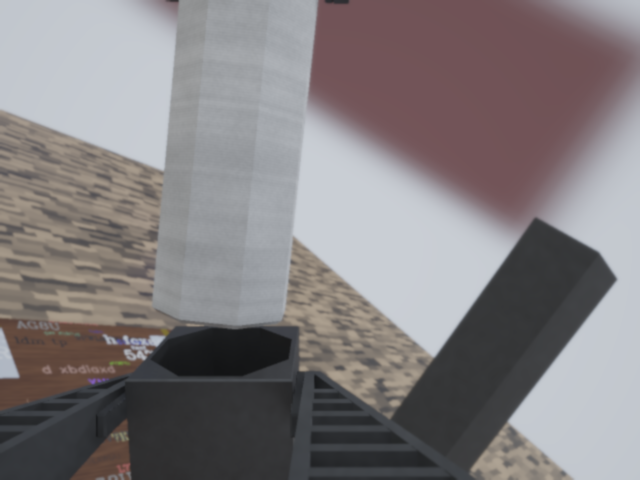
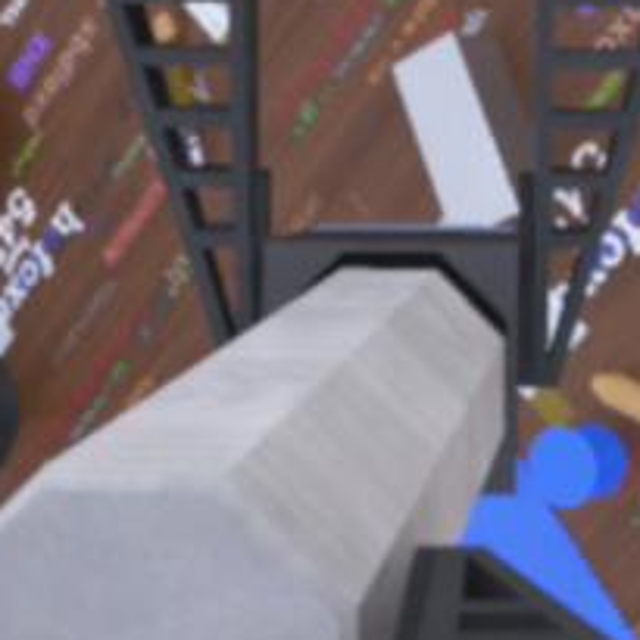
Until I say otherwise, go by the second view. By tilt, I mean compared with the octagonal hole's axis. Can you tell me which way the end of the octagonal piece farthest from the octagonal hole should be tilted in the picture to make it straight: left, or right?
Right
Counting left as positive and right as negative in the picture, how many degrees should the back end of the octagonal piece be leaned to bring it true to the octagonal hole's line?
-6°
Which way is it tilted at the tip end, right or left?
right
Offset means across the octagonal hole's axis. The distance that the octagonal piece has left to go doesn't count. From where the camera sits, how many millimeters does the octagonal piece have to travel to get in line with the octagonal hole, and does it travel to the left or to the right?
0.7 mm, to the left
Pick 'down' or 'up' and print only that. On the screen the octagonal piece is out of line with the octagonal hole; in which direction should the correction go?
up
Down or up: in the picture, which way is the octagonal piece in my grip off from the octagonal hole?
down
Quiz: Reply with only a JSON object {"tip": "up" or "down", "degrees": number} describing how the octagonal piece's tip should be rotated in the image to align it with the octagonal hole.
{"tip": "down", "degrees": 5}
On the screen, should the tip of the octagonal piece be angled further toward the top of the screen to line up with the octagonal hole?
No
